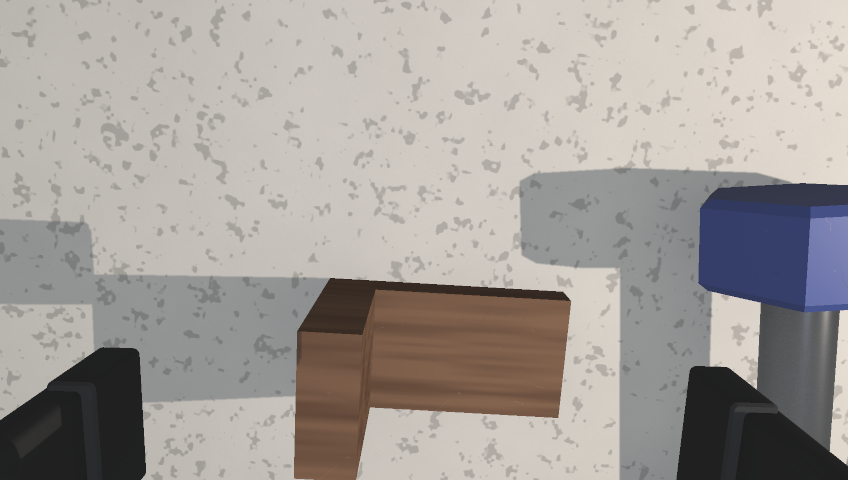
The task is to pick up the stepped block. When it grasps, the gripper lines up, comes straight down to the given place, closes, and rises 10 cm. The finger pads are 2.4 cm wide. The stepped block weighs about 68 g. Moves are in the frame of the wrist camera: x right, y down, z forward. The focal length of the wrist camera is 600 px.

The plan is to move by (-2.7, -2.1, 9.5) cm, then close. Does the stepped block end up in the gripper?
Yes

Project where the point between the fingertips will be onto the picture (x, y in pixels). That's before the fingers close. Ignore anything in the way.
(342, 281)

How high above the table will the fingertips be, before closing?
3.1 cm
